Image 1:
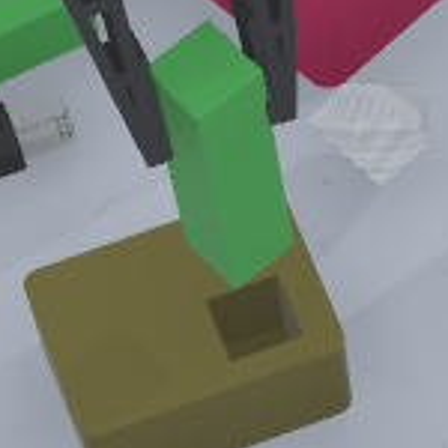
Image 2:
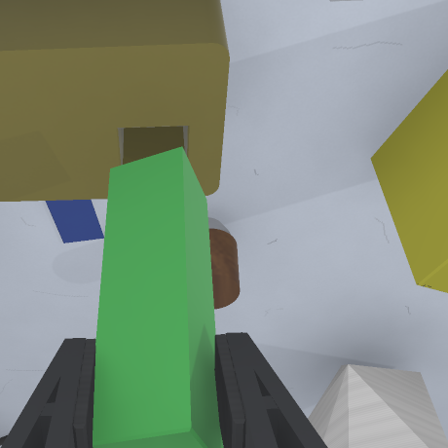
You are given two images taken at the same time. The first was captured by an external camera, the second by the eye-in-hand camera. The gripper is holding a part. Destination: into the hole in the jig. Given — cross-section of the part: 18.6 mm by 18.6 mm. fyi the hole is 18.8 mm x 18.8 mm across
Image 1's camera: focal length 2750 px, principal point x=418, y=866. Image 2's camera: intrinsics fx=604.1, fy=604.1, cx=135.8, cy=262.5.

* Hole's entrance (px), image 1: x=253, y=317
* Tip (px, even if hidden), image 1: x=240, y=244
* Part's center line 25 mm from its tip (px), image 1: x=227, y=185
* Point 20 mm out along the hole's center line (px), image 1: x=246, y=273
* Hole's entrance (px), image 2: x=153, y=154
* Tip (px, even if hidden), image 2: x=159, y=183
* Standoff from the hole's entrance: 20.3 mm
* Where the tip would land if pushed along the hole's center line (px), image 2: x=158, y=131
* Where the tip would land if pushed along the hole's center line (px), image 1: x=248, y=288
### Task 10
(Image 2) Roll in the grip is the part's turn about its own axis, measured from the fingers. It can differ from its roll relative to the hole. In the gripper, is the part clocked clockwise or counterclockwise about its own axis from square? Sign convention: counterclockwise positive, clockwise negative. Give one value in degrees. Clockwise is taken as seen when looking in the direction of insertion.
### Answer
20
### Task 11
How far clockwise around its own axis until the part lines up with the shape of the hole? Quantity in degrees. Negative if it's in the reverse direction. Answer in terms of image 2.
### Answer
20
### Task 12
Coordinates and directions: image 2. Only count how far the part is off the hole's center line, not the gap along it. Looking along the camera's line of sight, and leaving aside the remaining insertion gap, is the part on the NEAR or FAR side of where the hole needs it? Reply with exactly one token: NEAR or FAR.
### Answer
NEAR
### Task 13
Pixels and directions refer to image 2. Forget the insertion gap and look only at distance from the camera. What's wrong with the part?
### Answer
Too close to the camera.
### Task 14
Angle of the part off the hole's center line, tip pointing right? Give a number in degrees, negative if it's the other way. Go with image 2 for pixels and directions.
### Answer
1
